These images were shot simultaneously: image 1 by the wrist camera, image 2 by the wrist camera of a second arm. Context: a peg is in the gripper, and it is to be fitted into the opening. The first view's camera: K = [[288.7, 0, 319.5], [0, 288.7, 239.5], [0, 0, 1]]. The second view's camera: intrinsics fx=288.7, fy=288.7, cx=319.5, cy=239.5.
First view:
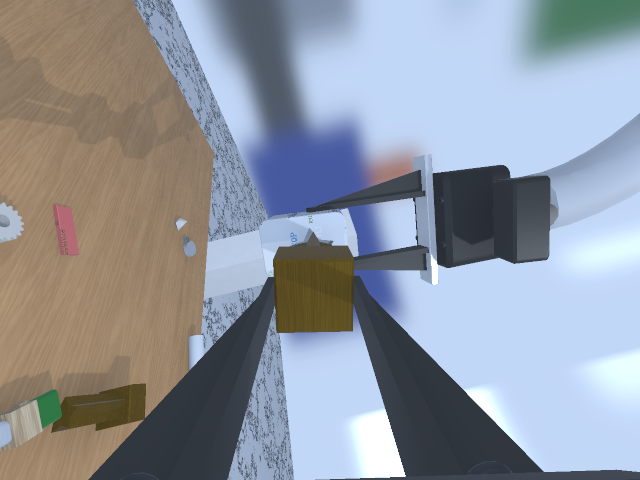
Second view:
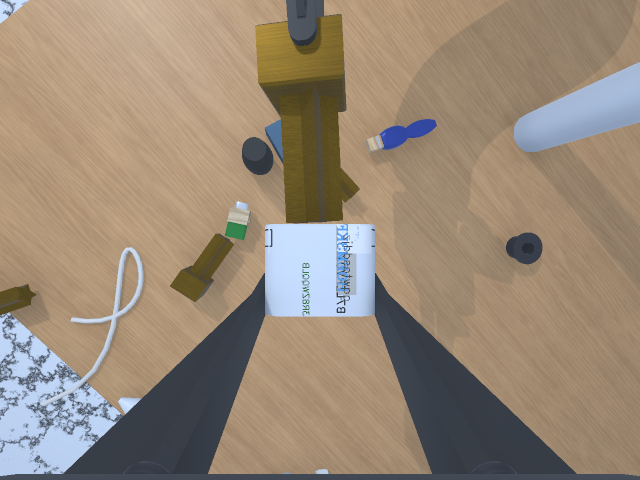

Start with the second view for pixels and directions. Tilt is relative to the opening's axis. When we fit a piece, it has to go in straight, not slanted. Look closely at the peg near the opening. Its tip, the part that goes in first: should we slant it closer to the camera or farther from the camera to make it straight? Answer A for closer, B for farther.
A
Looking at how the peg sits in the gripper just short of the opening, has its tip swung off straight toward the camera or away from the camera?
Its tip has swung 2.6° away from the camera.
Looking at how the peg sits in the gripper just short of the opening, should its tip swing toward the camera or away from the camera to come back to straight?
Its tip should swing 2.6° toward the camera.
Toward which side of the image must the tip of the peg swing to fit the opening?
Left
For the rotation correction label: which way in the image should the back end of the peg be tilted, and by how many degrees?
Right, 2.8°
